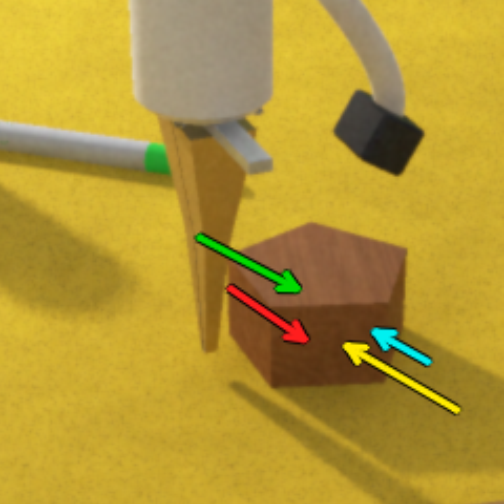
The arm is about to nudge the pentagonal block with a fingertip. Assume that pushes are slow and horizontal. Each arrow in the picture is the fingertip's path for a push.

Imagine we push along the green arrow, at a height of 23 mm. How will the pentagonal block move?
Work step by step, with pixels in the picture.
The push goes from (199, 237) to (297, 288).
In the picture, it goes mostly right.
The center of mass is at (320, 305). Projected to the push's height, it's at (320, 300).
The push's line passes through the center of mass.
Pushing right, through the center of mass, slides it with almost no turn.
Answer: It slides along with almost no turn.
